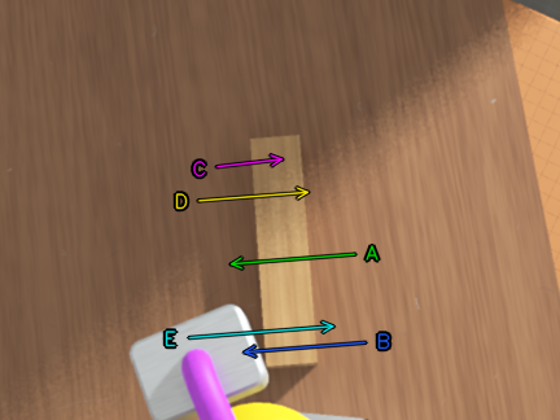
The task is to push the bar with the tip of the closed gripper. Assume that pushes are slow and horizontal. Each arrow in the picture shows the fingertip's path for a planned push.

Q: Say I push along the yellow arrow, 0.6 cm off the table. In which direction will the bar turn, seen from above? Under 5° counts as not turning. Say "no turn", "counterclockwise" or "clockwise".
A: clockwise
